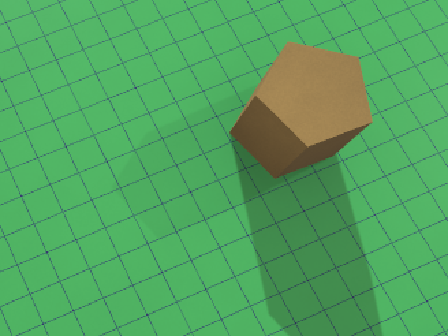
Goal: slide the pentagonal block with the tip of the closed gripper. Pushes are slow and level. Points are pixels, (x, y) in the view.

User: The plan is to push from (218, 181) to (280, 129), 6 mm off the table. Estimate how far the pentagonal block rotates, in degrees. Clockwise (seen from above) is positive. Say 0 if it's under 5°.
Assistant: 0
